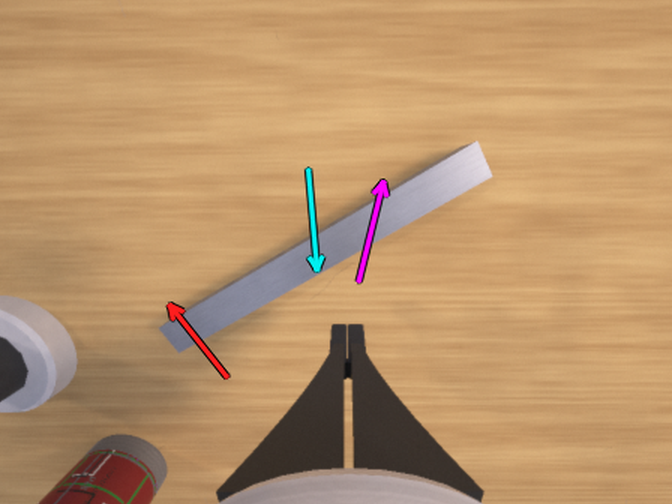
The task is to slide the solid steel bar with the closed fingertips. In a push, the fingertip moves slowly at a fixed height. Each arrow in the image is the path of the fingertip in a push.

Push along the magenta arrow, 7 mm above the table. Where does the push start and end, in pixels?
From (358, 281) to (383, 182)

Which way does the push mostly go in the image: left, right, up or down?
up

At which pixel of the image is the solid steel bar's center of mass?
(314, 253)

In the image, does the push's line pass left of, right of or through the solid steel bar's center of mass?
Right of it

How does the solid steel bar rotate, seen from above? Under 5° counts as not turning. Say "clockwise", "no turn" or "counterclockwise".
counterclockwise
